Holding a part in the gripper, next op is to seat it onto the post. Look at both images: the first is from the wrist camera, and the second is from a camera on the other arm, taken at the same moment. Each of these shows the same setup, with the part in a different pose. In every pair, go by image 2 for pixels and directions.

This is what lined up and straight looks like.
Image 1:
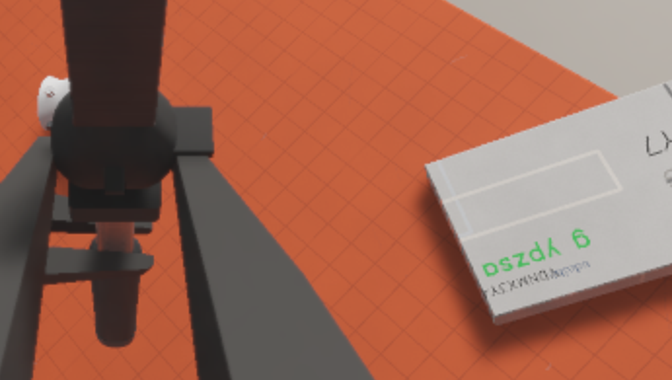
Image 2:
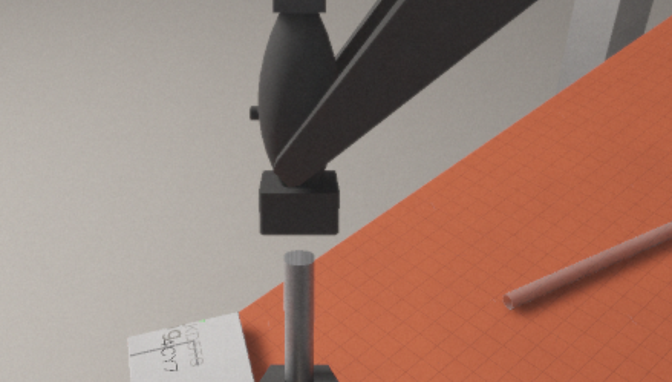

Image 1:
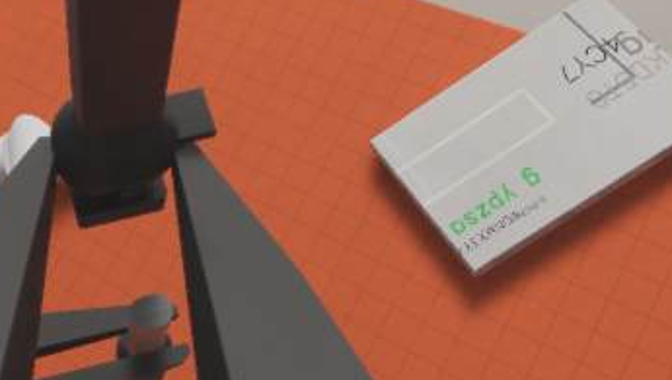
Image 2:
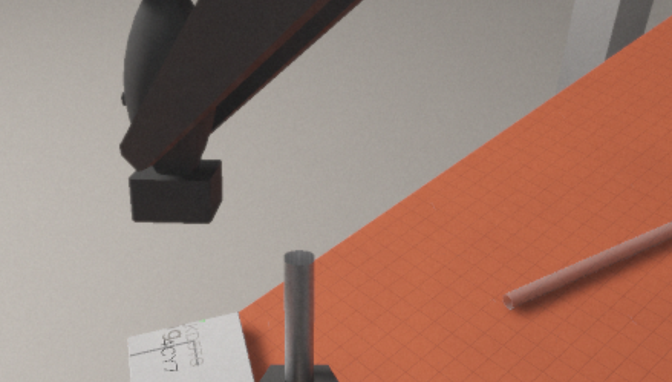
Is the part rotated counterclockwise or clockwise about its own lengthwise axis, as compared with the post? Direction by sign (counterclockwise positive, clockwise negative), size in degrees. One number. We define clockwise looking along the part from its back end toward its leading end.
-2

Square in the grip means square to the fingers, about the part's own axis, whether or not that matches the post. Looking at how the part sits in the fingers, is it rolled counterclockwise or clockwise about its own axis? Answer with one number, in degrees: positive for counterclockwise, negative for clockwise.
+14

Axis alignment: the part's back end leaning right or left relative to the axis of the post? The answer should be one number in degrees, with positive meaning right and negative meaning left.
+1
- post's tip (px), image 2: [299, 257]
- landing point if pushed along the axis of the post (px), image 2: [183, 259]
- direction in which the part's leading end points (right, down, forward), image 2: [-0.02, 0.91, 0.42]

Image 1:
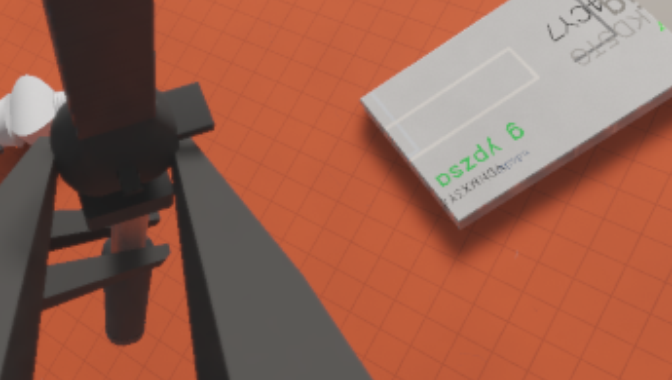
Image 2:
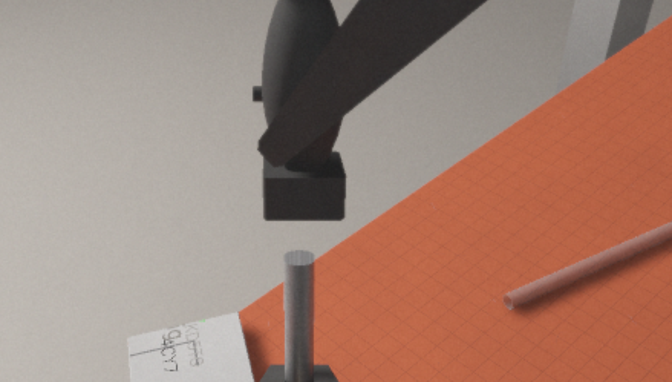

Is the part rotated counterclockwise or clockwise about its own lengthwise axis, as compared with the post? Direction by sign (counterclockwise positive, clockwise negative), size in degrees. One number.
+2

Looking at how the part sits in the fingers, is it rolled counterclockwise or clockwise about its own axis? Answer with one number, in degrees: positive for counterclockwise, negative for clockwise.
+17

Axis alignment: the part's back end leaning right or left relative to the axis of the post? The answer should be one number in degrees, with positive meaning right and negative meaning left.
0
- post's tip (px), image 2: [299, 257]
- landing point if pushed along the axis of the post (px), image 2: [302, 261]
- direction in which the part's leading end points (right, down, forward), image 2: [0.00, 0.88, 0.47]

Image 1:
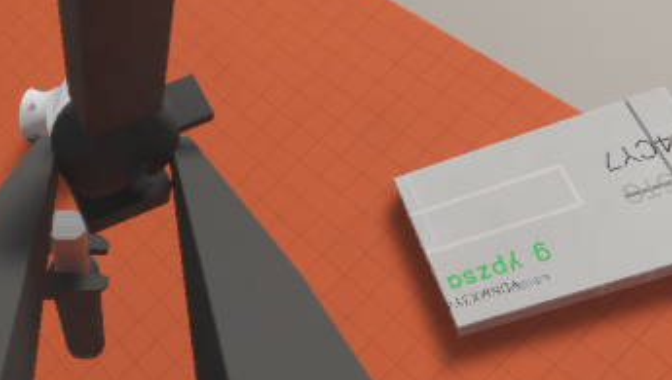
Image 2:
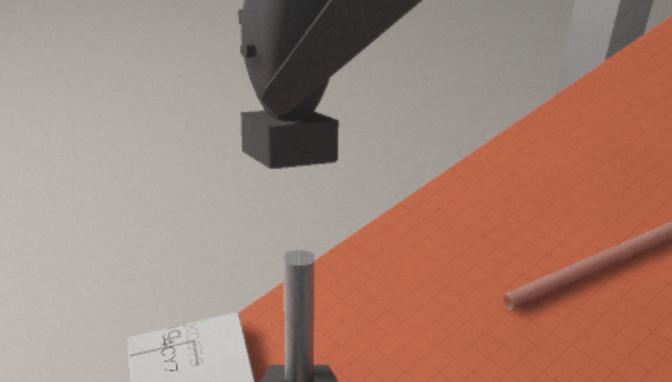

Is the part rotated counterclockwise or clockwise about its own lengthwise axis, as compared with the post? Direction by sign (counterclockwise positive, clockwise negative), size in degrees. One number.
+24

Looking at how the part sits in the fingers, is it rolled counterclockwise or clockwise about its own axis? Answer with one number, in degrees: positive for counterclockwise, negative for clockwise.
+24

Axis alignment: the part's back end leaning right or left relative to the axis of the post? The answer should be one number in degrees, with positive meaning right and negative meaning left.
0
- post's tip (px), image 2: [299, 257]
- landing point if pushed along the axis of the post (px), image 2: [289, 239]
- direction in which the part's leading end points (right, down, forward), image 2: [0.00, 0.90, 0.43]

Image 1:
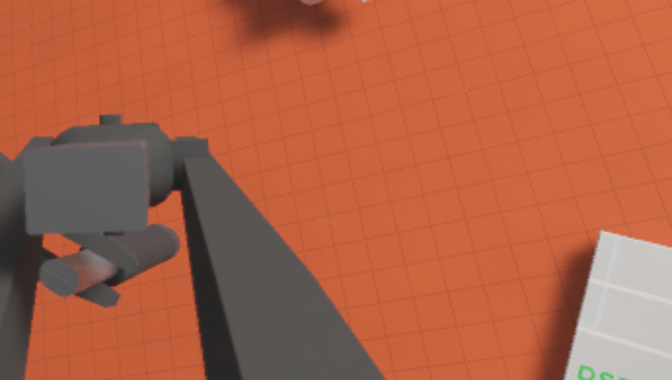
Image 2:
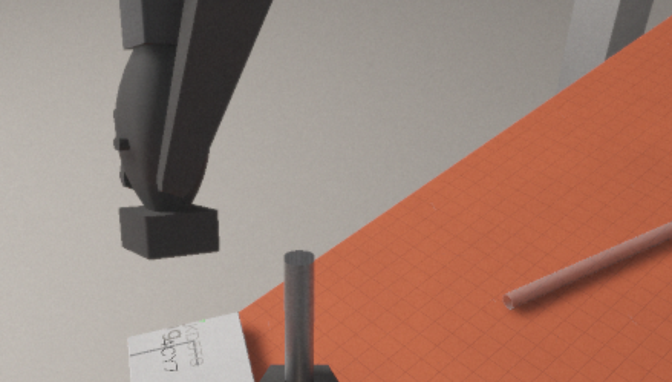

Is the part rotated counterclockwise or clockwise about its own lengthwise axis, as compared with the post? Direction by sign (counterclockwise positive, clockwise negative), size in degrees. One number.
+32

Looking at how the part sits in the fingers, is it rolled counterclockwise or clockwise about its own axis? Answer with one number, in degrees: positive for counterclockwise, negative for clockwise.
+3

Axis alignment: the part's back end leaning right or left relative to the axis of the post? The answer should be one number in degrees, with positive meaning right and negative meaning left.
0
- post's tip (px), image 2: [299, 257]
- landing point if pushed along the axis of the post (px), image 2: [170, 258]
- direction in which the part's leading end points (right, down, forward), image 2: [0.02, 0.96, 0.27]

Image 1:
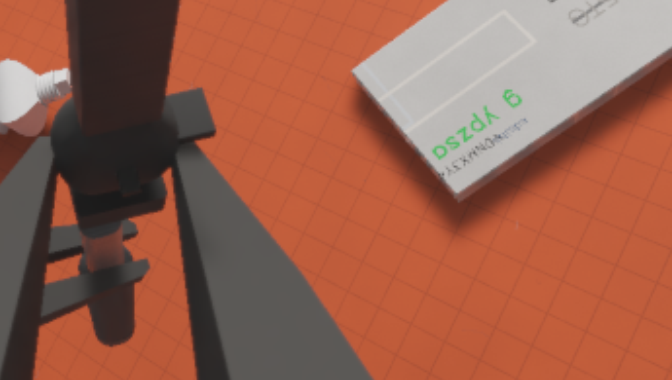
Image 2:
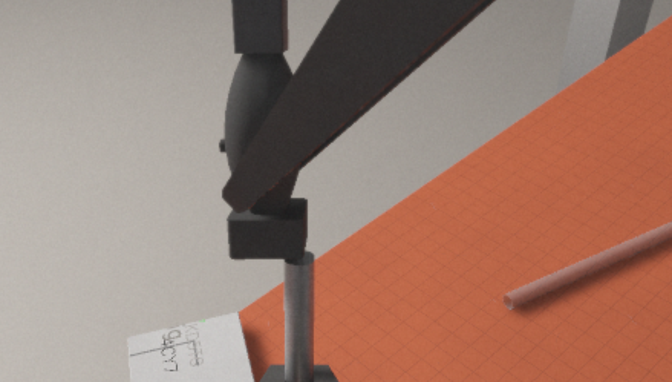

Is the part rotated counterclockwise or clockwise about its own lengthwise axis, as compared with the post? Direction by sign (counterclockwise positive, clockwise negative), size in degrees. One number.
-4

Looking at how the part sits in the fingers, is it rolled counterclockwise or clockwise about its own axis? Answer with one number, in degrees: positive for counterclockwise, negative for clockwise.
+14

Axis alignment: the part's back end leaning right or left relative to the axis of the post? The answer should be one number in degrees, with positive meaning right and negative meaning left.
-1
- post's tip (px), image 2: [299, 257]
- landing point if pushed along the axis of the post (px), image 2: [270, 249]
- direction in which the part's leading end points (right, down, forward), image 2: [0.02, 0.92, 0.39]
